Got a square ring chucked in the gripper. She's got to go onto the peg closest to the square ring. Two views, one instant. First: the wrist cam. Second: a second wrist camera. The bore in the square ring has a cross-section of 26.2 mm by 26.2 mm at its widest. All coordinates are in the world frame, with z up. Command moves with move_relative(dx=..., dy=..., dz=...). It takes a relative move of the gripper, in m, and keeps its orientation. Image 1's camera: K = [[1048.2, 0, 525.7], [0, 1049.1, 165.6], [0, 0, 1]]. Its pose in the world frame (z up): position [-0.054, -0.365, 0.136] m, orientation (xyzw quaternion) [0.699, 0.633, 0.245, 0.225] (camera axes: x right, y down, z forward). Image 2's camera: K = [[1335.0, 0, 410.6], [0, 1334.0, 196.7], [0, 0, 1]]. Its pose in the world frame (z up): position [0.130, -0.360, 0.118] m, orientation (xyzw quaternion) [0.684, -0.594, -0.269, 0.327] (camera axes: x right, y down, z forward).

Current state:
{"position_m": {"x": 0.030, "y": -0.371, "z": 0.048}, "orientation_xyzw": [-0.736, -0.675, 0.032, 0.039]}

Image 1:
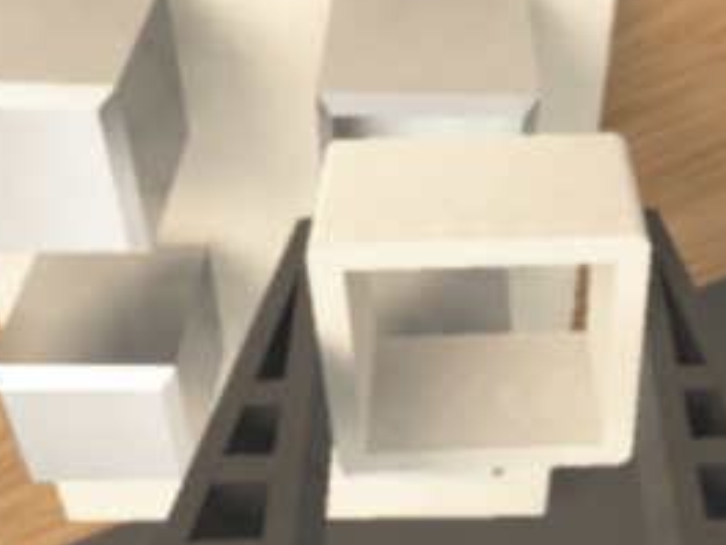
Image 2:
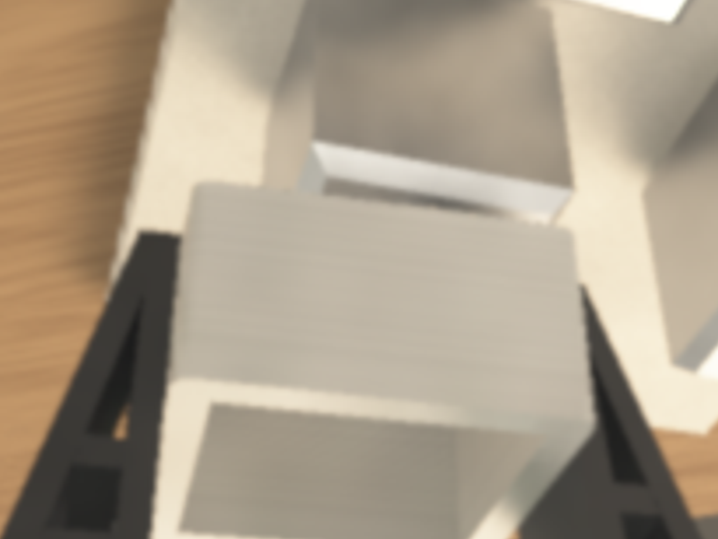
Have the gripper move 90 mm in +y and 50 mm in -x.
move_relative(dx=-0.050, dy=0.090, dz=0.000)
